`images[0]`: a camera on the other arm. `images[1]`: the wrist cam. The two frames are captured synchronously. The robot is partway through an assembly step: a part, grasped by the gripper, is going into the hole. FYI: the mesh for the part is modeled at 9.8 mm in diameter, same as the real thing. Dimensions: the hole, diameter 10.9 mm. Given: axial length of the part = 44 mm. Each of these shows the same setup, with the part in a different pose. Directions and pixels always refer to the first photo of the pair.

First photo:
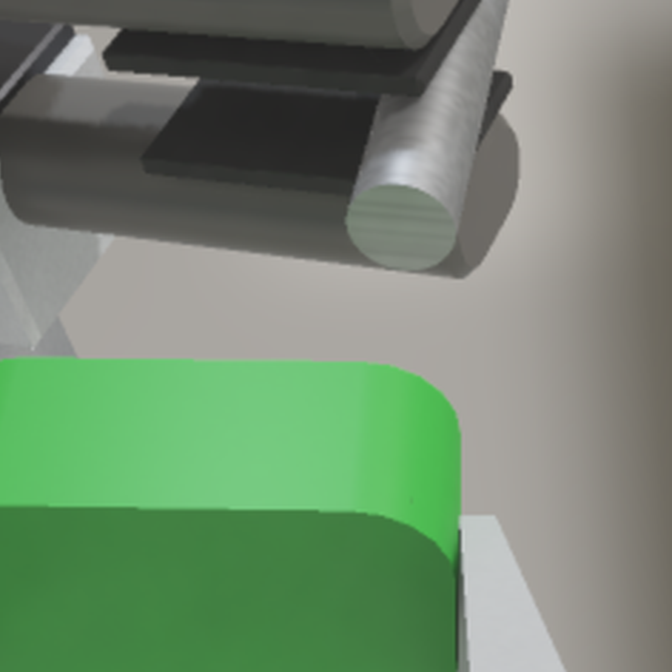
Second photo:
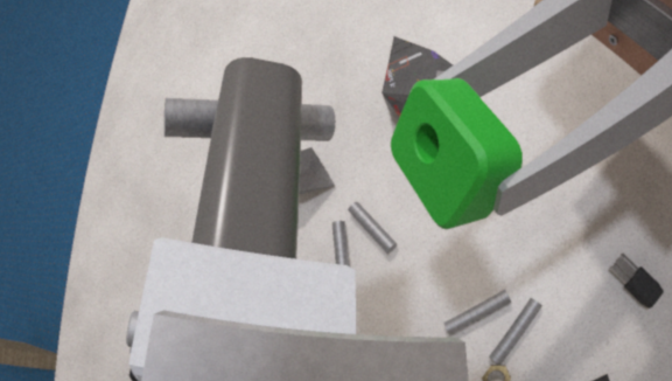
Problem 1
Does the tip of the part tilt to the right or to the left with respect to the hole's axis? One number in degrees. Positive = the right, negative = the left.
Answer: -6.6
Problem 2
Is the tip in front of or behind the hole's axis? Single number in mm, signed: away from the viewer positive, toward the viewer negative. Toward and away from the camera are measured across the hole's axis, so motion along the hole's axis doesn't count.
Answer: -3.5
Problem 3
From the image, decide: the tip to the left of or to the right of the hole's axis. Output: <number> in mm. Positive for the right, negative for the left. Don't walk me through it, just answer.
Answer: 9.5
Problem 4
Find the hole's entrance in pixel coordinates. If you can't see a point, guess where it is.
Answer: [258, 477]
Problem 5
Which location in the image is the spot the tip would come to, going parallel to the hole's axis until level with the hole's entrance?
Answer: [383, 460]

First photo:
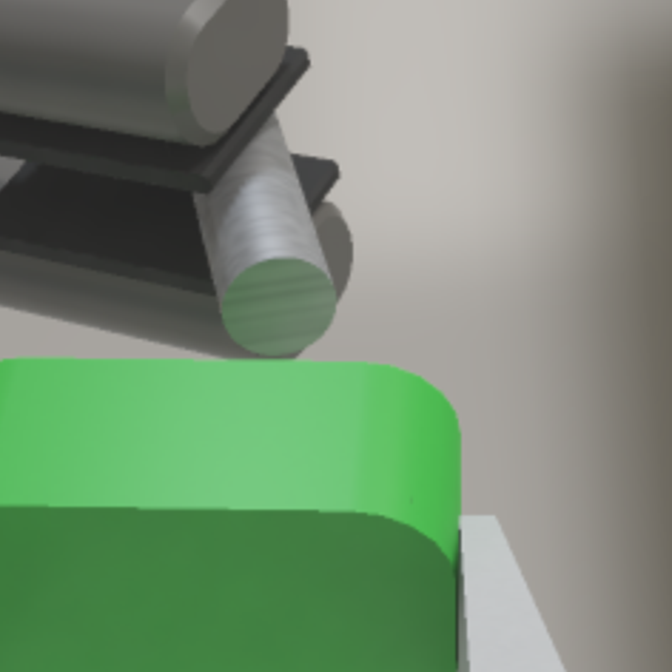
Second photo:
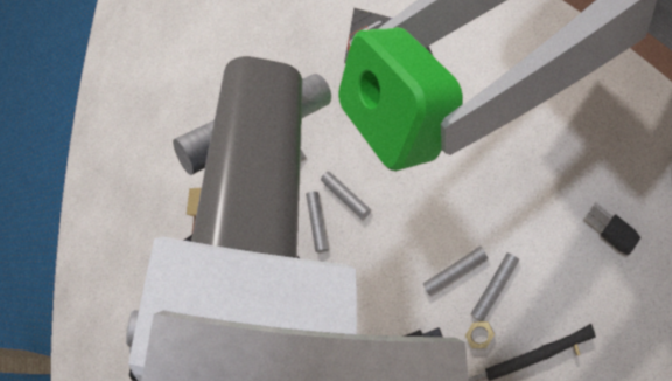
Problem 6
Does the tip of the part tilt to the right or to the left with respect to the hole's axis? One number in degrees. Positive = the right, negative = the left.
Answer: 13.7
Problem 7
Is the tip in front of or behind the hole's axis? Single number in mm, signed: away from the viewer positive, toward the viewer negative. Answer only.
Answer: -2.4
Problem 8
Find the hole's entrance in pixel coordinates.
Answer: [258, 477]
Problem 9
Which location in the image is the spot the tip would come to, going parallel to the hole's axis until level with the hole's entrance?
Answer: [258, 455]

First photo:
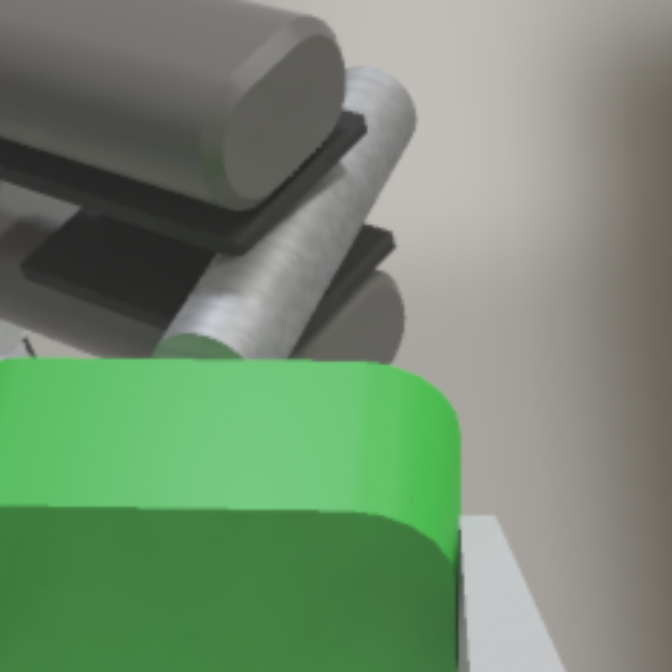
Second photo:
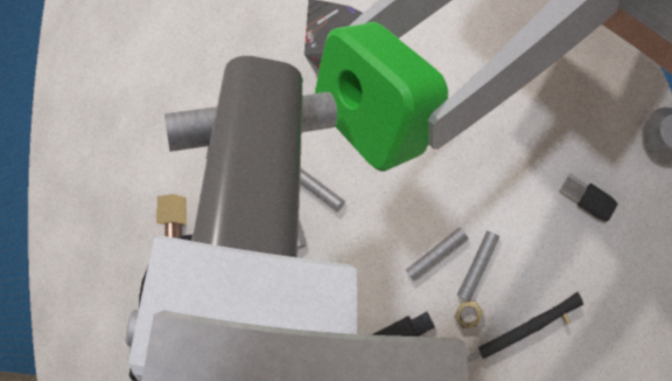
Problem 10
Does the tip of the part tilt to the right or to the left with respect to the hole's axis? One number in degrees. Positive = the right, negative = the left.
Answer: -15.1
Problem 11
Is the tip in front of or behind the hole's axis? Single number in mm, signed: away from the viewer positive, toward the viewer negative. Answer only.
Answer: 1.3
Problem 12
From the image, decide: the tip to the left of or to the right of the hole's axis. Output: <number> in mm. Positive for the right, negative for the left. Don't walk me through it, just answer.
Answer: -5.3
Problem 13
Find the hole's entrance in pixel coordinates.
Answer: [258, 477]
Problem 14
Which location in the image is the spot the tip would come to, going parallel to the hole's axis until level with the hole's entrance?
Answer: [189, 476]

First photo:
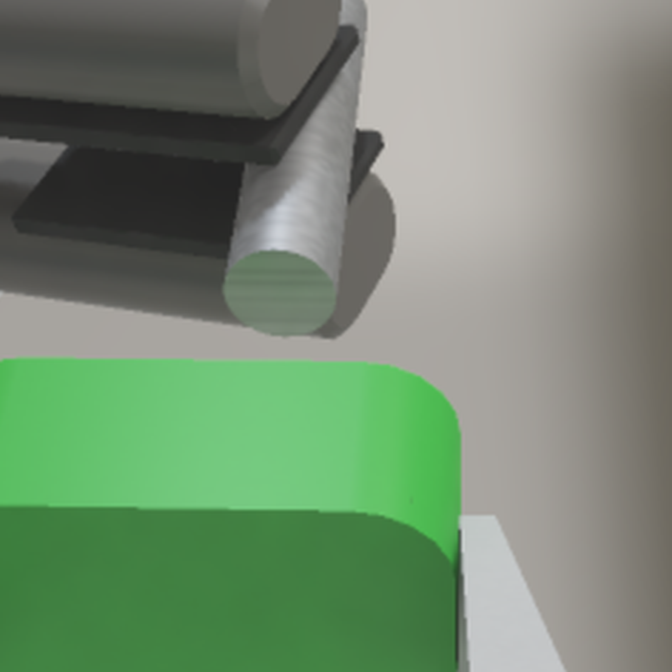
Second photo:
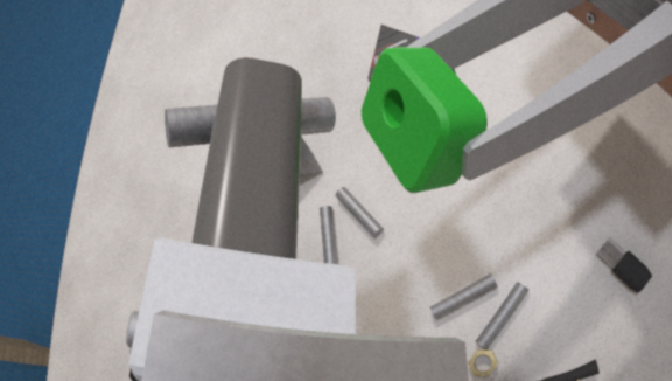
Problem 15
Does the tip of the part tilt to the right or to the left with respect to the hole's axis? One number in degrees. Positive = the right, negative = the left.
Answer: -0.1
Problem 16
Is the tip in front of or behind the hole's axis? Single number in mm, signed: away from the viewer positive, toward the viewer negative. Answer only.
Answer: 0.1
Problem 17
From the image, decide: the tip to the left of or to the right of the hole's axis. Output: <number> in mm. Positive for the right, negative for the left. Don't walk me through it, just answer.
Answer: -0.3
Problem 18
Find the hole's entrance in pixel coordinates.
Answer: [258, 477]
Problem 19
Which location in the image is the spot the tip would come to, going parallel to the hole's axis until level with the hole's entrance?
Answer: [253, 477]

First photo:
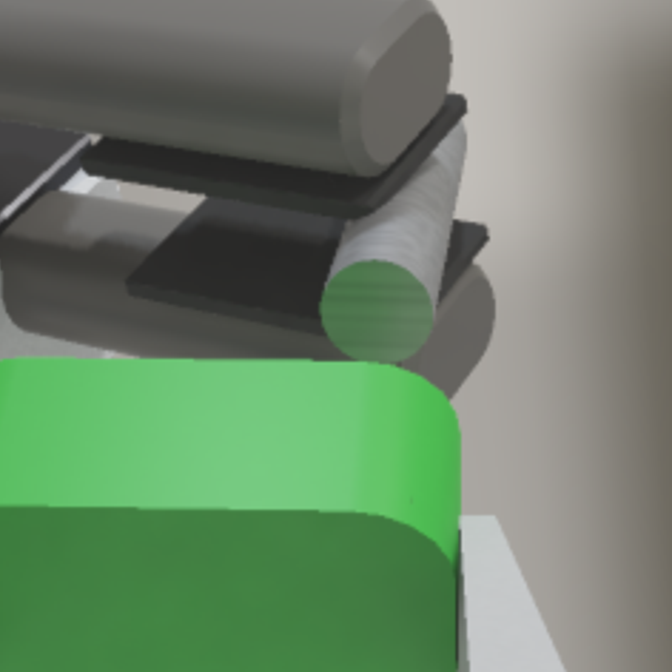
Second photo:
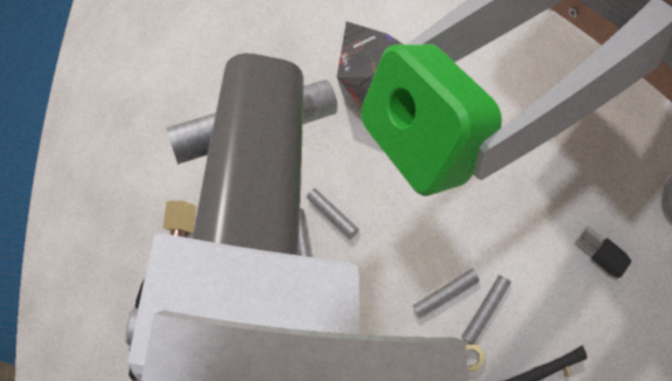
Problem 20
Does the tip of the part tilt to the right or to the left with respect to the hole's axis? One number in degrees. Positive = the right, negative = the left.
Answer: -4.9
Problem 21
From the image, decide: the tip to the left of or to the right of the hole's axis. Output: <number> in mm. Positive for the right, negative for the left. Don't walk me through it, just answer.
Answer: 8.1
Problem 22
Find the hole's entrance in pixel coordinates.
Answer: [258, 477]
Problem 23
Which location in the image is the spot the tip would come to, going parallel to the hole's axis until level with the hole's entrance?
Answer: [362, 480]
